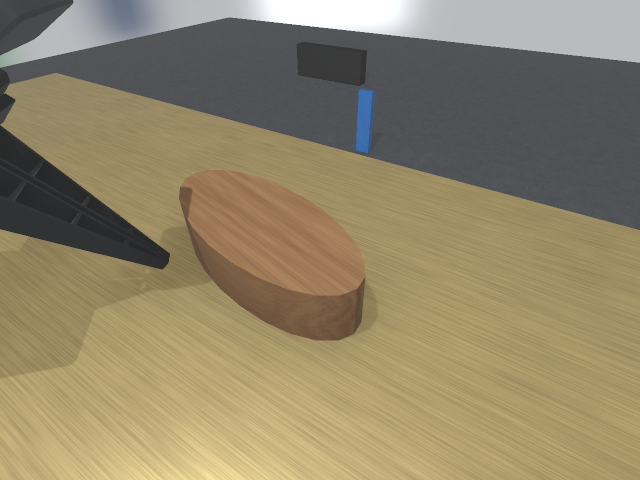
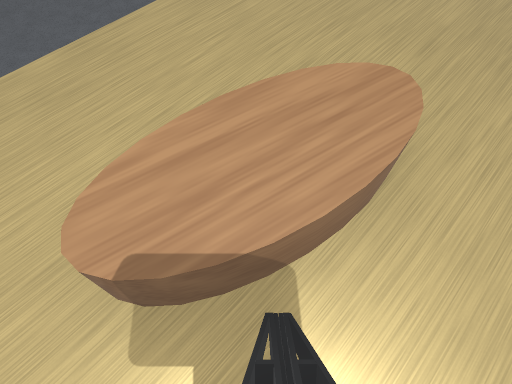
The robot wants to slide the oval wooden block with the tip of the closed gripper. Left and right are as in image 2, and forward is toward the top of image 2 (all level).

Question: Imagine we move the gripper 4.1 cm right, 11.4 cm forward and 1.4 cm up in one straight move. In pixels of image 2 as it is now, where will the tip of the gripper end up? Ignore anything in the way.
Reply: [352, 81]

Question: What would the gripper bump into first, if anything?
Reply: The oval wooden block
